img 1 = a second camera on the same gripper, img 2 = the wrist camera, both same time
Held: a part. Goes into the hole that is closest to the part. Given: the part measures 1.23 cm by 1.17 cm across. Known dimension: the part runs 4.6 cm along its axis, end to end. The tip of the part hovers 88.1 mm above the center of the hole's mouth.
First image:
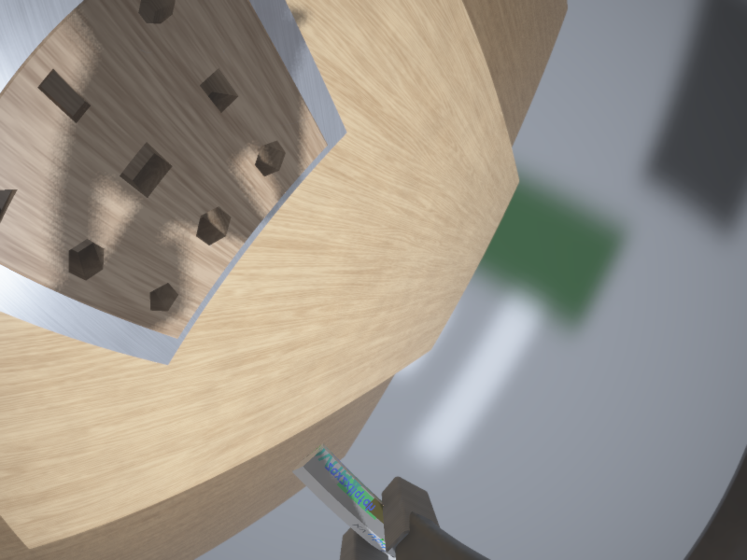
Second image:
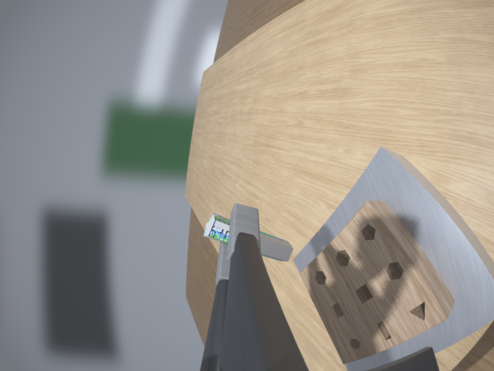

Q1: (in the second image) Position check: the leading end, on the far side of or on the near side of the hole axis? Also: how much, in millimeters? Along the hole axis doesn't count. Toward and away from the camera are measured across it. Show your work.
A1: The second image: leading end at [285, 252], hole at [368, 232]
The first image: leading end at [309, 457], hole at [163, 298]
Let g be the gap along the axis, d the offset away from the second image's camera, and s the offset downward in the second image
s ≈ 2.2 mm
In the second image it looks 46.3 mm out along the axis: 0.51 g + 0.86 d - 0.01 s = 46.3
In the first image it looks 55.1 mm out along the axis: 0.64 g + 0.06 d - 0.76 s = 55.1
Solving: g = 88.6 mm, d = 1.3 mm
=> far side, 1.3 mm
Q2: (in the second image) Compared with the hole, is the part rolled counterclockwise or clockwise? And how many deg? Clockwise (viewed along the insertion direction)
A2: counterclockwise, 3°
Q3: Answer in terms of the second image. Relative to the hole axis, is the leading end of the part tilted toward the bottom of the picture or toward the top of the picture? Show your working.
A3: Leading end at [285, 252]
30 mm back along its center line: [239, 236]
If it were straight, that would be at [236, 258]
The difference has a component of 21.7 px toward the top of the picture
At about 2.01 px/mm, that's 21.7 / 2.01 = 10.8 mm
Its tail end leans asin(10.8 / 30) = 21° that way, so its leading end points toward the bottom of the picture
=> down
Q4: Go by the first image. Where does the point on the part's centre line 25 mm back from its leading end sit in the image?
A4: [370, 516]
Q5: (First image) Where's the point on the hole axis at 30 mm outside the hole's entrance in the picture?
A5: [195, 342]
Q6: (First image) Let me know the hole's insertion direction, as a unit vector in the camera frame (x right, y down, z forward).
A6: [-0.77, -0.49, 0.41]
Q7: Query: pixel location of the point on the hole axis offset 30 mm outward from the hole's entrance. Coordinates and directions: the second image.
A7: [348, 237]
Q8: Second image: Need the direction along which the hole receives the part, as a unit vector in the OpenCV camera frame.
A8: [0.89, 0.05, 0.46]
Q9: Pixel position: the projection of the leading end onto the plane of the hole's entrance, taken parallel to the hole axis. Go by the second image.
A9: [367, 235]
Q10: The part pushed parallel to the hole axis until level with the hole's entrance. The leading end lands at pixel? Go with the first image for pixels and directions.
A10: [164, 292]
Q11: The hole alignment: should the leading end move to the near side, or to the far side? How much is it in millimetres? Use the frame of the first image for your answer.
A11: far side, 2.1 mm
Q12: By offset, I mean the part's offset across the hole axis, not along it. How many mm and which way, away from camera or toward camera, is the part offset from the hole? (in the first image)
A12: 2.1 mm toward the camera.
